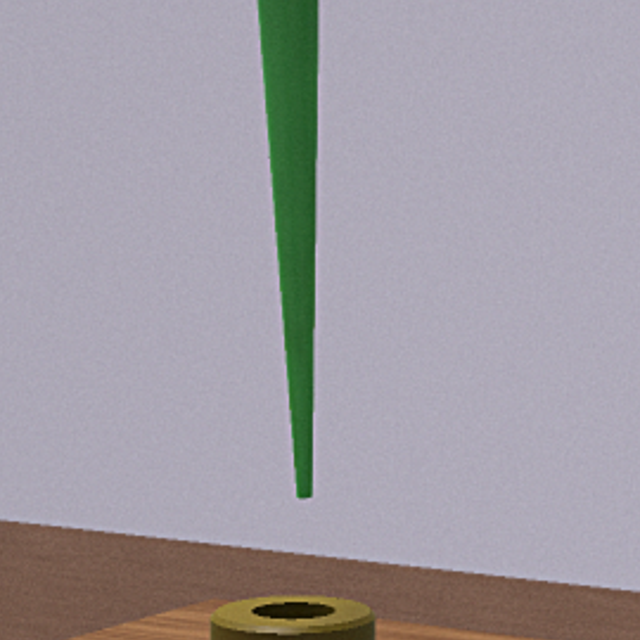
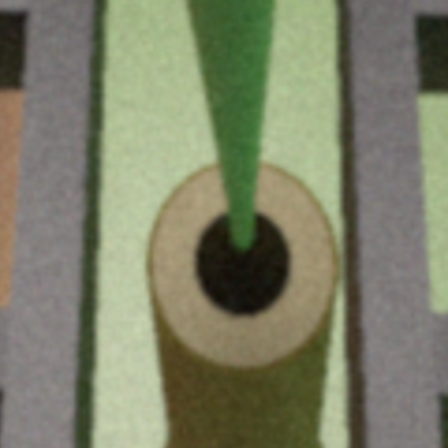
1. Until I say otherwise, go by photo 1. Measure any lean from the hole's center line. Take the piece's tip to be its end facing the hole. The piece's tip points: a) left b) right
b
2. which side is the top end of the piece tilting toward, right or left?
left
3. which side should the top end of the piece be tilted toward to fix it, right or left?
right
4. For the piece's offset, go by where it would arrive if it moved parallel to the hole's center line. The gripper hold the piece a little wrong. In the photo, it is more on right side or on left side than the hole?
Right side
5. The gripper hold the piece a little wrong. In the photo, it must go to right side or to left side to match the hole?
Left side
